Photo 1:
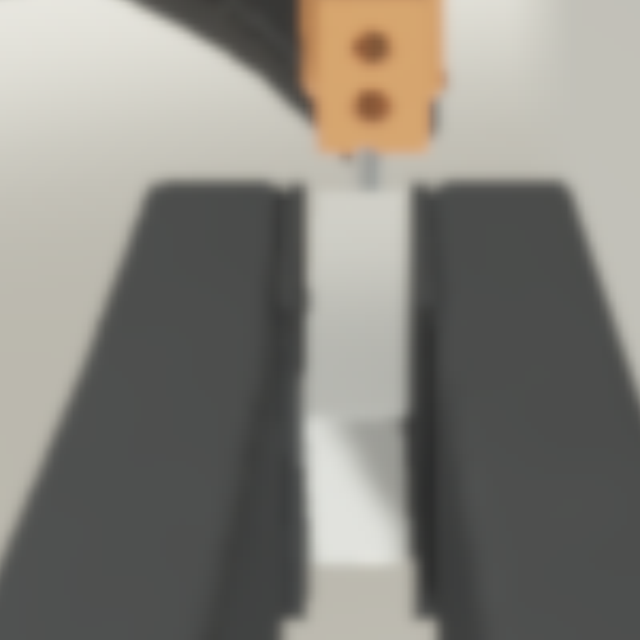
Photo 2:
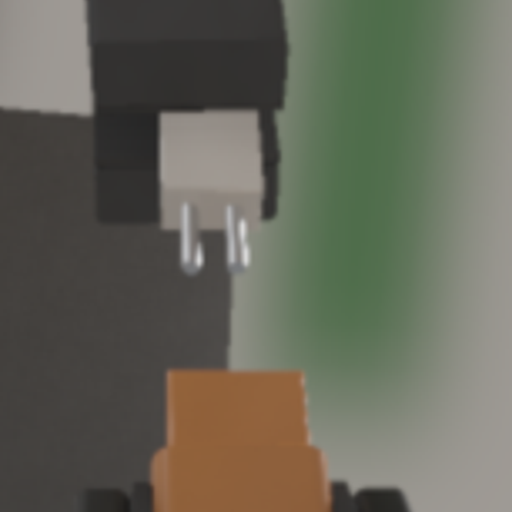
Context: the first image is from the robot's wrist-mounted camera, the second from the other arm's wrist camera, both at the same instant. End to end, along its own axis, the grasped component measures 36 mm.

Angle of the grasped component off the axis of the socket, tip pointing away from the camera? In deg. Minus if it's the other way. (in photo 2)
0
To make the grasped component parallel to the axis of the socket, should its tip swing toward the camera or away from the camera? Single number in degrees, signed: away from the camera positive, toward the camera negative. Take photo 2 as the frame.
0
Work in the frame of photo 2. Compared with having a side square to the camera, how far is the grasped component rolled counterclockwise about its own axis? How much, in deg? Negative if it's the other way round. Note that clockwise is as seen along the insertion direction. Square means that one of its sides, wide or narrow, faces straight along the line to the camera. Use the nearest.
5
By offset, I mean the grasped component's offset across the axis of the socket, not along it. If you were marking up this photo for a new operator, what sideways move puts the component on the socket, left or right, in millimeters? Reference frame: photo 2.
Right, 1 mm
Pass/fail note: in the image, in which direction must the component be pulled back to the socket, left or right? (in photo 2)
Right
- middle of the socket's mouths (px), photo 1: (371, 78)
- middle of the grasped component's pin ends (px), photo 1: (368, 190)
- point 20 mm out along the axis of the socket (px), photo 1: (367, 206)
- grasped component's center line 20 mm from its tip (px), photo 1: (362, 343)
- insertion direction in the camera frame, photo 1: [0.01, -0.56, 0.83]
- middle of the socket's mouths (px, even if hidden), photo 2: (233, 397)
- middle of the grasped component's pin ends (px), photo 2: (214, 267)
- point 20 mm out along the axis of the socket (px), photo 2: (227, 267)
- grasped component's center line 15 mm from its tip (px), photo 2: (210, 181)
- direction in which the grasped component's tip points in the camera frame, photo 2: [0.02, 0.79, -0.62]
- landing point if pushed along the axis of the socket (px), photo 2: (220, 398)
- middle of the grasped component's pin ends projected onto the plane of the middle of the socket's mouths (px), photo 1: (372, 62)
